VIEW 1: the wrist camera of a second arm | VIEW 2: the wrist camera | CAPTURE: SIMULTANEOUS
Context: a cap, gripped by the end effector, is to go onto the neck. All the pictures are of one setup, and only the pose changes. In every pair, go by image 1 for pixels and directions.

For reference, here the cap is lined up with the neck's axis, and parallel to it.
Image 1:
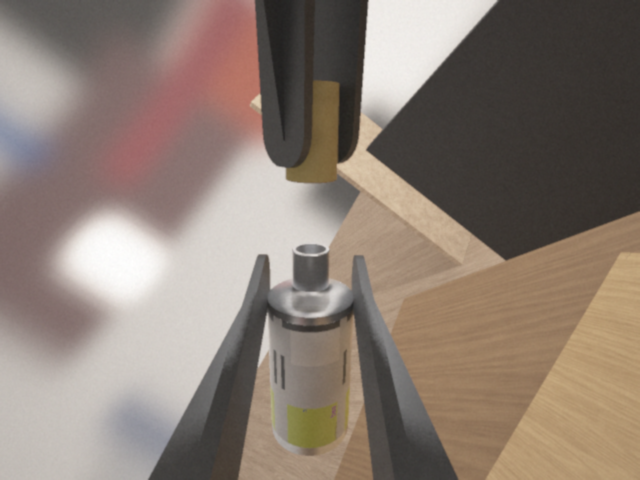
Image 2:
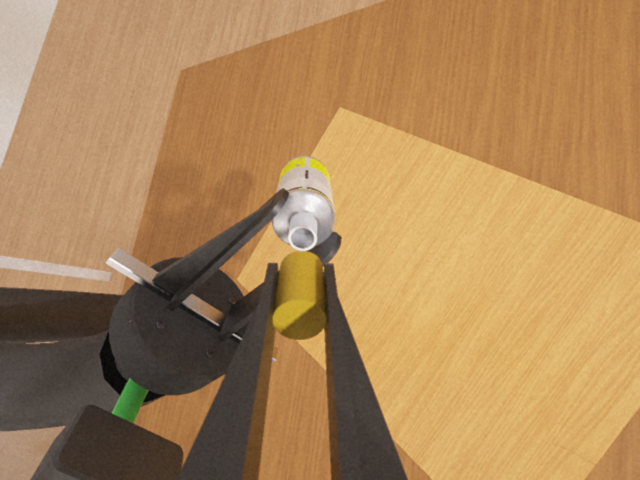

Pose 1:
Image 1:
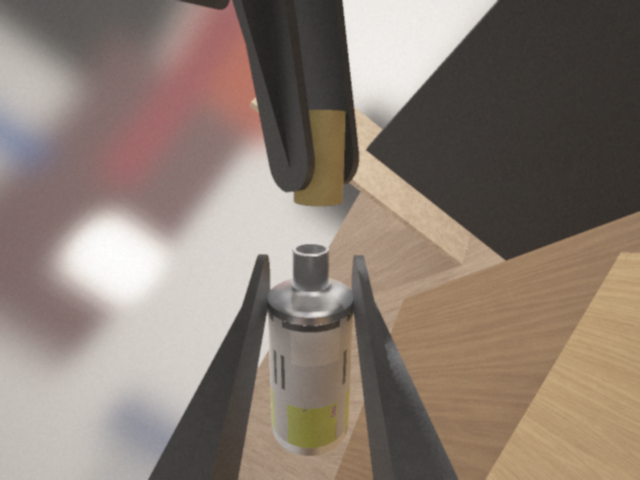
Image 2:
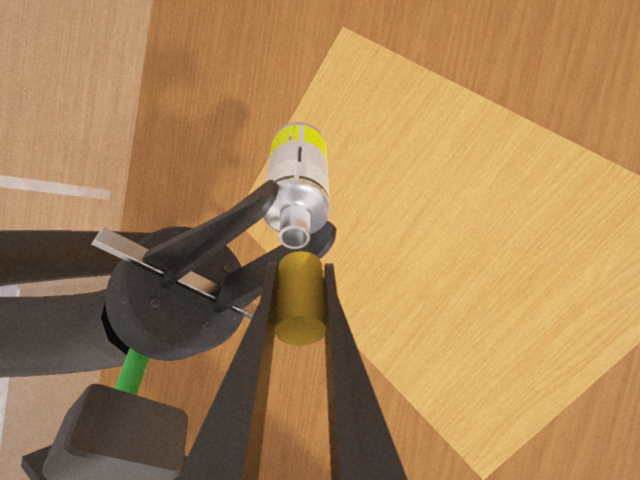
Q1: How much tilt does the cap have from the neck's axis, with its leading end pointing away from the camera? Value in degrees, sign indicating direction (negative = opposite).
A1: -2
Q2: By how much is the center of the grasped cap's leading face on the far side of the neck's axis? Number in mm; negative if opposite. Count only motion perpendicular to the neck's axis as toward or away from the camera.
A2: 2.1

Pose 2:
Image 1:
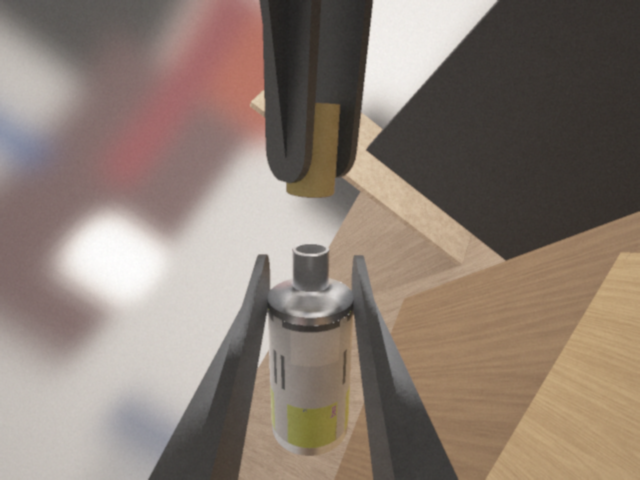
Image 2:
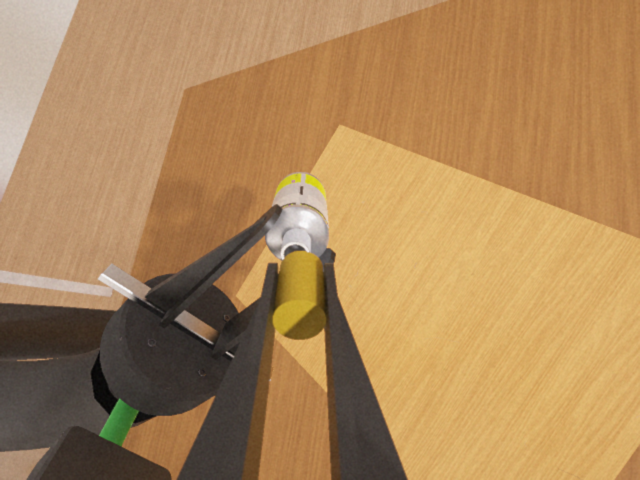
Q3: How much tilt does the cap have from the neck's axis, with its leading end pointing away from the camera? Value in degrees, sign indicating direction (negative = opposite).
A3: 2
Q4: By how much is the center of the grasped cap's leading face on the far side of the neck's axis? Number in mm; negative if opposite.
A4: 5.6
